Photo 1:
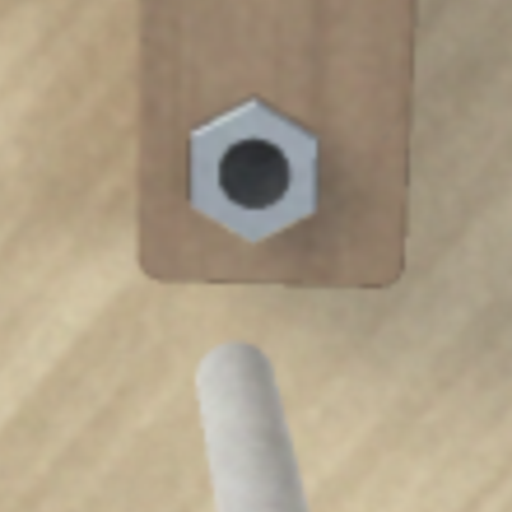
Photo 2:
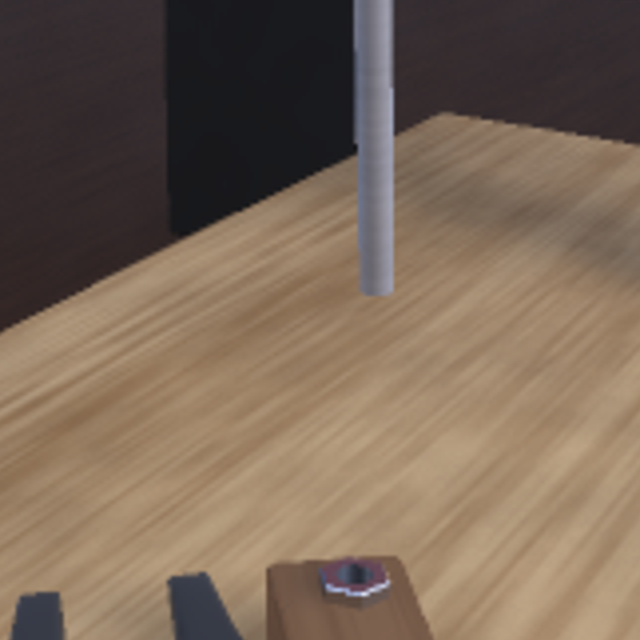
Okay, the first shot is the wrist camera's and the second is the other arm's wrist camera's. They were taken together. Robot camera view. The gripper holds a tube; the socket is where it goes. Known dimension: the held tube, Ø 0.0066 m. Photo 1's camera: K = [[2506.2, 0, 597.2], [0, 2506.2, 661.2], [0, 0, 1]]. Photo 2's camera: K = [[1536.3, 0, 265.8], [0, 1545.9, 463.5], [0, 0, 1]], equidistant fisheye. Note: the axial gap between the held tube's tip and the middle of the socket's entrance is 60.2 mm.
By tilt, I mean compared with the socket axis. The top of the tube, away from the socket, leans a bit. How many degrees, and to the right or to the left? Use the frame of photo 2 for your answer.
2° to the left
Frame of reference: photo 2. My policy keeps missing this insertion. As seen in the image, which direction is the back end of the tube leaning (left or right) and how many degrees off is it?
Left, 2 degrees
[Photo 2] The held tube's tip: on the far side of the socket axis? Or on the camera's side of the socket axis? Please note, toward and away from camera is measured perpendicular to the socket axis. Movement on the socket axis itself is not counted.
far side
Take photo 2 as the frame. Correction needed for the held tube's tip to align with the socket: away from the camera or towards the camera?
towards
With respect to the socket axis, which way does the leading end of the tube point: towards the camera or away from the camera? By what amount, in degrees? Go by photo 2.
1 degree away
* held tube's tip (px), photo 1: [235, 379]
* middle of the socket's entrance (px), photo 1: [254, 174]
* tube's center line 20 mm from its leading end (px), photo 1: [252, 459]
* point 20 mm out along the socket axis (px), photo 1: [259, 224]
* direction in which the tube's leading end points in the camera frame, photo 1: [-0.19, -0.41, 0.89]
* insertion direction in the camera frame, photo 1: [-0.15, -0.42, 0.89]
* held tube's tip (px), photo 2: [376, 289]
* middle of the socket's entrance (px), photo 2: [354, 574]
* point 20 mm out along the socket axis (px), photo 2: [357, 487]
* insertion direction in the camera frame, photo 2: [0.00, 0.89, 0.46]
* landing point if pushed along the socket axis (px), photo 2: [367, 567]
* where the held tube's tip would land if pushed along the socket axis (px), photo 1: [224, 196]
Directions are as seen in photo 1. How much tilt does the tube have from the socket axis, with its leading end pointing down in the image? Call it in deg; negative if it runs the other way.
+1
